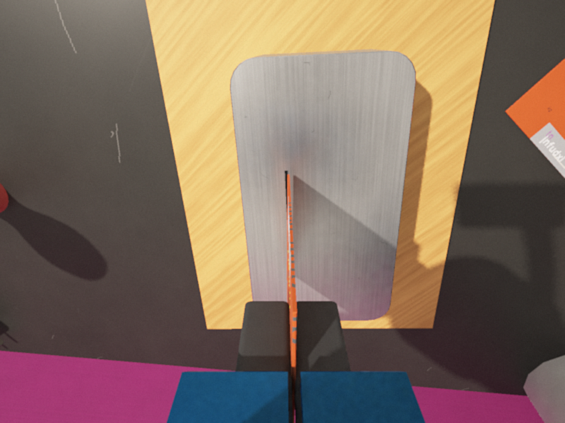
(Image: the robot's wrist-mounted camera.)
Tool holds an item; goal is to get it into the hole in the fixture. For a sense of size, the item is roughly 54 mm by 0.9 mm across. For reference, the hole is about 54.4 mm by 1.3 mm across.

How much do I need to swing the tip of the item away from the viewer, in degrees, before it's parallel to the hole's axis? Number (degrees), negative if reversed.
0
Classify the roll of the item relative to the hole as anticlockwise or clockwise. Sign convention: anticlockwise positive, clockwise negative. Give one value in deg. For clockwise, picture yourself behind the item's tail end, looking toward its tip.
-3
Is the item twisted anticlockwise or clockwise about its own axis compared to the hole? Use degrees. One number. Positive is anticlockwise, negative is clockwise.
-3
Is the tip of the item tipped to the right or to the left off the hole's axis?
left
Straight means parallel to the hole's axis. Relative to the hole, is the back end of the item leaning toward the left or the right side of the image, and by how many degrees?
Toward the right side, 2 degrees
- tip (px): (288,228)
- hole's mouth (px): (288,224)
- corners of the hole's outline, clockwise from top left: (284,172), (287,172), (291,269), (289,269)
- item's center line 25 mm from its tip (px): (288,258)
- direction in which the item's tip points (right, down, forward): [0.00, -0.44, 0.90]
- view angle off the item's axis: 29°
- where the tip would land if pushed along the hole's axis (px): (288,224)
